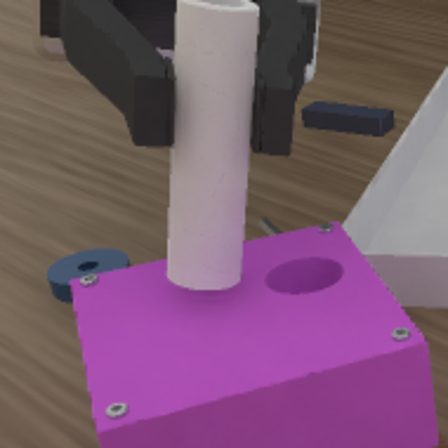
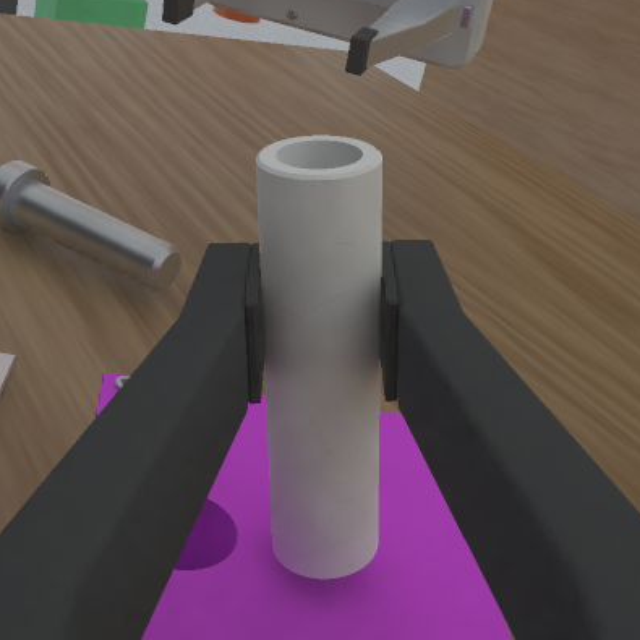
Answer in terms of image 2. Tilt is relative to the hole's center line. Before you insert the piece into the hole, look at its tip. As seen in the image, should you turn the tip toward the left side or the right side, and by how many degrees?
The left side, 13.6 degrees
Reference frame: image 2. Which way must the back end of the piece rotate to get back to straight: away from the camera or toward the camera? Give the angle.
Away from the camera, 2.9°
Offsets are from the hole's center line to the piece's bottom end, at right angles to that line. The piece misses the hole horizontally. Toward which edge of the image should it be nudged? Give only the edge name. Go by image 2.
left
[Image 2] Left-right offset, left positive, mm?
-28.2 mm
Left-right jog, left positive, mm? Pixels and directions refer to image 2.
28.2 mm
